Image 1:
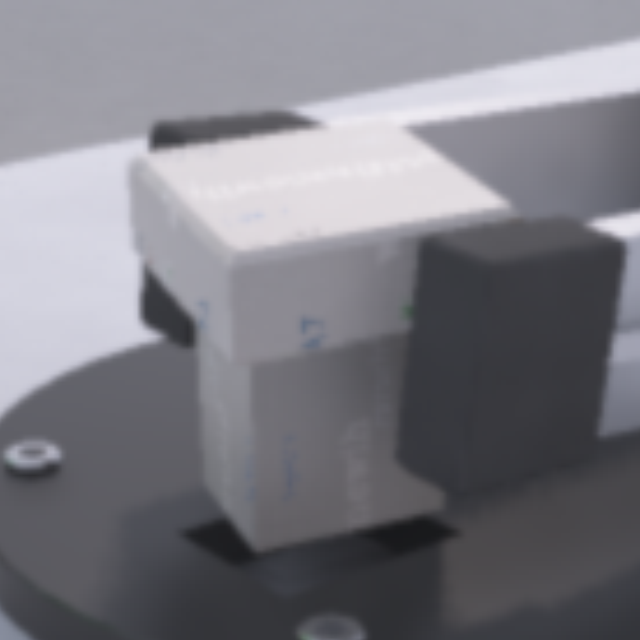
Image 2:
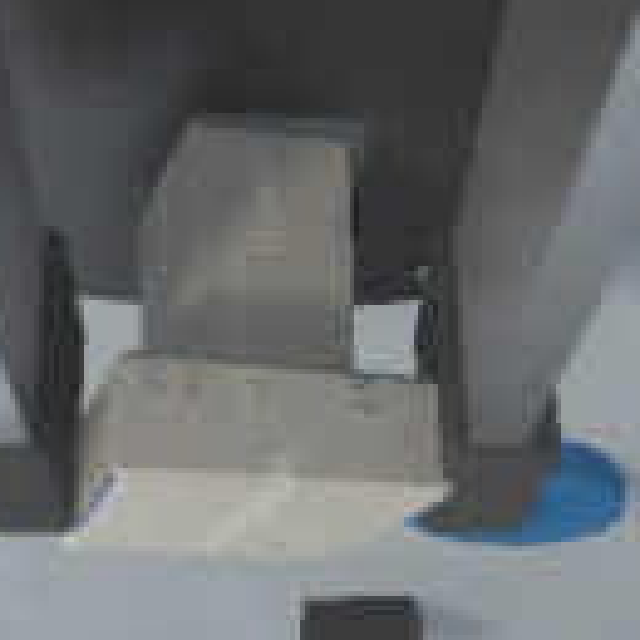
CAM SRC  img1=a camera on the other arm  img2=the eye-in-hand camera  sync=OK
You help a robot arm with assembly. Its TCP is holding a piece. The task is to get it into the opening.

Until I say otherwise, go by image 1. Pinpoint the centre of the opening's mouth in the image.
[321, 533]

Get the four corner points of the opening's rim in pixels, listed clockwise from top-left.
[175, 532], [352, 478], [465, 534], [284, 597]

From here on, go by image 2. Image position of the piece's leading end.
[238, 182]

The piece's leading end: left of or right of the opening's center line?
left

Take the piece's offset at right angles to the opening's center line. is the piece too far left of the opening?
yes

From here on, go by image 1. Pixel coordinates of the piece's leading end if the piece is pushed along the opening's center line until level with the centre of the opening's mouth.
[322, 514]

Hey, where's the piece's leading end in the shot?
[322, 495]

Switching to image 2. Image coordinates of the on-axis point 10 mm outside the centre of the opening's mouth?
[271, 263]

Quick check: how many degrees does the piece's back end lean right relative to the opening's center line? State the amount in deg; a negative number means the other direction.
3.6

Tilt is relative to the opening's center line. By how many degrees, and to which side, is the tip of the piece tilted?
3.6° to the left

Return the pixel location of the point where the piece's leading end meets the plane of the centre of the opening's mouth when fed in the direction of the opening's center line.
[239, 165]

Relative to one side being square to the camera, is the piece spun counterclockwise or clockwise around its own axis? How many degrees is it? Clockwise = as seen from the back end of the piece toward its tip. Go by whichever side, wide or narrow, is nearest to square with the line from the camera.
clockwise, 16.2°

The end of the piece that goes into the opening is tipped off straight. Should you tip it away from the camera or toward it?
away

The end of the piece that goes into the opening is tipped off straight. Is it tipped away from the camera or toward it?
toward

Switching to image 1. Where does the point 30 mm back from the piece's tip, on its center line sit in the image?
[319, 242]

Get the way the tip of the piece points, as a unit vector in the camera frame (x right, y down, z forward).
[0.00, 0.89, 0.46]

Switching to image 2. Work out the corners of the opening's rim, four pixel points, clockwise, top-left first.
[180, 113], [373, 122], [356, 245], [190, 237]

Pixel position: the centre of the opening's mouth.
[275, 183]

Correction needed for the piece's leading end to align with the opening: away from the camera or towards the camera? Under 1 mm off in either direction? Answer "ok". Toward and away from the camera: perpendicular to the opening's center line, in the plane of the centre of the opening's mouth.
away

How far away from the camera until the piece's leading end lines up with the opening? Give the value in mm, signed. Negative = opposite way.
3.2

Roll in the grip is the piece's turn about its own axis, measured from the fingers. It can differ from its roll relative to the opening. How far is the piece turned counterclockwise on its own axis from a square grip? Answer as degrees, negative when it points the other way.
-16.3

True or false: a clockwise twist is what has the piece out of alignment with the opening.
True

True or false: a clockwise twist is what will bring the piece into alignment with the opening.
False
